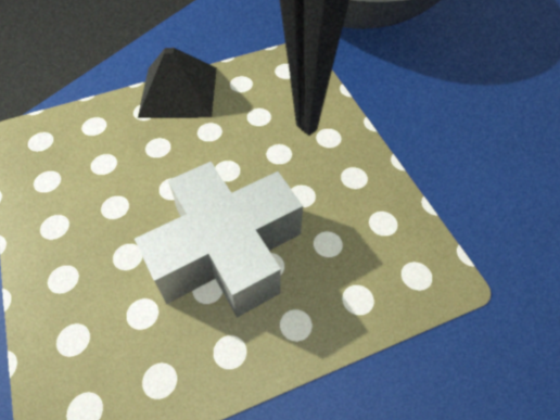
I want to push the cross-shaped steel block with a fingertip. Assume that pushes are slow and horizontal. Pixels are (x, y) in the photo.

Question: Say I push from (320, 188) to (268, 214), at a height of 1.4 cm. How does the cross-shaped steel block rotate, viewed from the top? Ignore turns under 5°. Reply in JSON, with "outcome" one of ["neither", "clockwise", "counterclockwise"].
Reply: {"outcome": "neither"}

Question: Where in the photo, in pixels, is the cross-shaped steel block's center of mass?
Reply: (223, 236)
